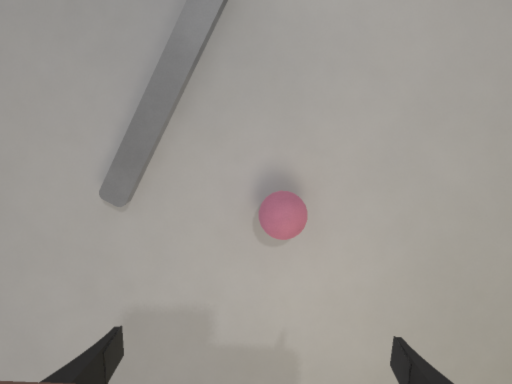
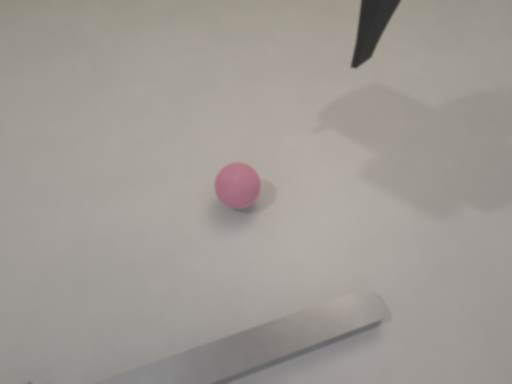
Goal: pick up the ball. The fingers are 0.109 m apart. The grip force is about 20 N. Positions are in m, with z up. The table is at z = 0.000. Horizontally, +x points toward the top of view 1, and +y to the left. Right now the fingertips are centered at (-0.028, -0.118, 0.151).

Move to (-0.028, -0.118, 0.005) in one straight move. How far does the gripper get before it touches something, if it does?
All the way

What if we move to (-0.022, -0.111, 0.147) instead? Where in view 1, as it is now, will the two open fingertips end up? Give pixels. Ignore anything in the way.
(109, 320) and (372, 330)
